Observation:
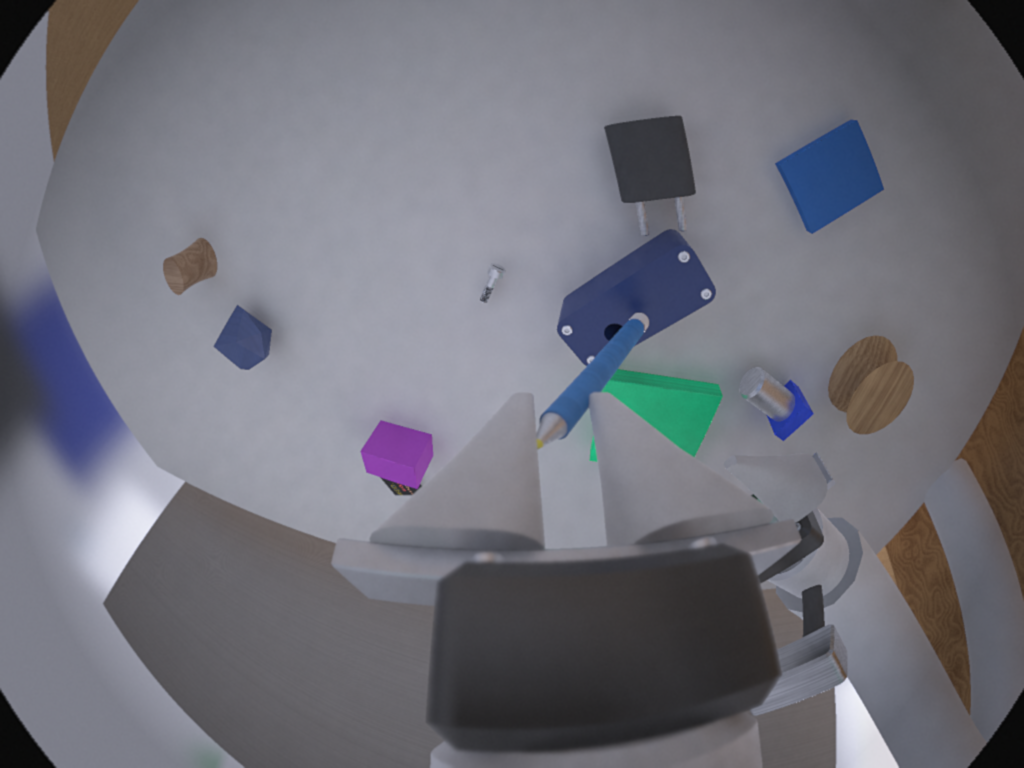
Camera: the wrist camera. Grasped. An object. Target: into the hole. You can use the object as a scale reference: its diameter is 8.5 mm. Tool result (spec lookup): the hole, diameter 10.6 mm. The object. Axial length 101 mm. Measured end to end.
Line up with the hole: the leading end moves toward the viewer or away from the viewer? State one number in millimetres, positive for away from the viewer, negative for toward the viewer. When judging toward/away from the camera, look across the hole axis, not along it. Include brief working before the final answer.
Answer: Leading end at (640,321), hole at (614,332)
Gap along the axis ≈ 7.2 mm
Pushed straight in, it lands at (639,314)
Its miss has a component of 16.3 px toward the viewer
Scale that way ≈ 1.86 px/mm
Offset = 16.3 / 1.86 = 8.8 mm
Final answer: +8.8

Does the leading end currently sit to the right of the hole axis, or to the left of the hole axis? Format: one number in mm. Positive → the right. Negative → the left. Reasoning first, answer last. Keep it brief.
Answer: Leading end at (640,321), hole at (614,332)
Gap along the axis ≈ 7.2 mm
Pushed straight in, it lands at (639,314)
Its miss has a component of 26.3 px to the right
Scale that way ≈ 2.07 px/mm
Offset = 26.3 / 2.07 = 12.7 mm
Final answer: +12.7

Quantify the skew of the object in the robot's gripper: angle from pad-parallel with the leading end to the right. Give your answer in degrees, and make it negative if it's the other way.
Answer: +32

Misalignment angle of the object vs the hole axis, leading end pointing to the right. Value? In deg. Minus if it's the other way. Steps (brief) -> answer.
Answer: Leading end at (640,321)
50 mm back along its center line: (606,363)
If it were straight, that would be at (651,388)
The difference has a component of 42.9 px to the left
At about 2.91 px/mm, that's 42.9 / 2.91 = 14.7 mm
Its back end leans asin(14.7 / 50) = 17° that way, so its leading end points to the right
Final answer: +17

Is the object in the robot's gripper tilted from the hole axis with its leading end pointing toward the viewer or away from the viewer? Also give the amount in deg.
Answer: away, 11 degrees

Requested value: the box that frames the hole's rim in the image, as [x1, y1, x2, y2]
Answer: [603, 323, 625, 342]

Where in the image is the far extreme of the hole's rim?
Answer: (615,342)

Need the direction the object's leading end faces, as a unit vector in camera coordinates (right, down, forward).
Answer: [0.52, -0.43, 0.73]

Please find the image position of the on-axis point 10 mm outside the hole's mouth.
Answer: (615,343)
